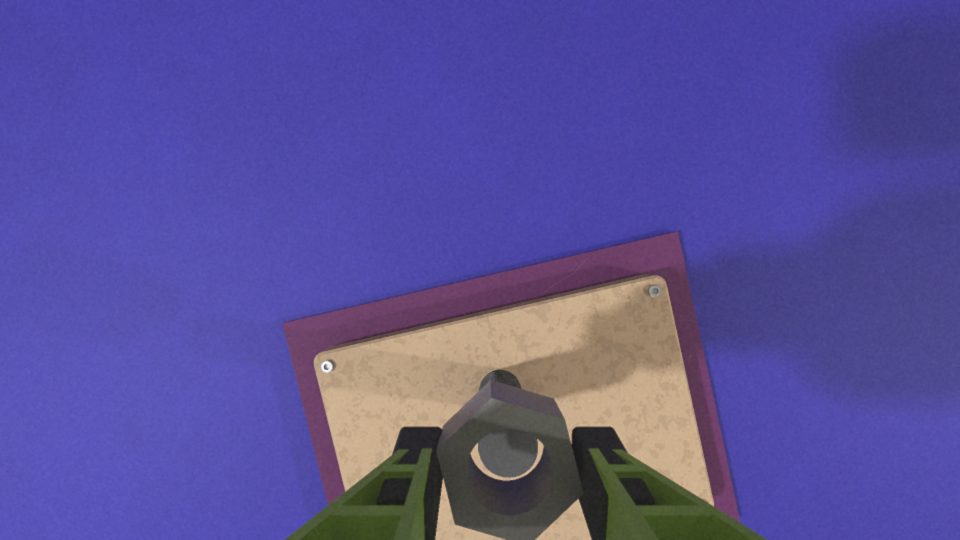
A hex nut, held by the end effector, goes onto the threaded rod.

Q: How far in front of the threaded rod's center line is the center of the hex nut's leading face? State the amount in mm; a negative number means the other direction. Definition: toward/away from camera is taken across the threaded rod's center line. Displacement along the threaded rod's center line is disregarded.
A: 7.8
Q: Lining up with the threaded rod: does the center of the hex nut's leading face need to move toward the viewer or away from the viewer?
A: away
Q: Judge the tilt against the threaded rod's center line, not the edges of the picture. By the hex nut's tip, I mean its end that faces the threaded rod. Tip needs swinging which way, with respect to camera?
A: Toward the camera.
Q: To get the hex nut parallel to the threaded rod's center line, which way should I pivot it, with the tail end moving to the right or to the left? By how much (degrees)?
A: 0 degrees
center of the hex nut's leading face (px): [506, 443]
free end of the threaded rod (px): [508, 449]
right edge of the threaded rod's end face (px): [536, 445]
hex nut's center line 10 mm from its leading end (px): [508, 463]
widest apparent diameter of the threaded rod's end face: 56 px
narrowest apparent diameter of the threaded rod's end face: 55 px
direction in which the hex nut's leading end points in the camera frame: [0.02, -0.01, 1.00]
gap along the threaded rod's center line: 13.6 mm
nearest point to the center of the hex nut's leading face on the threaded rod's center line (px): [512, 476]
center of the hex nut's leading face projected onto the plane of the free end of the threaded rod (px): [503, 420]
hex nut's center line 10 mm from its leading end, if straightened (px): [509, 465]
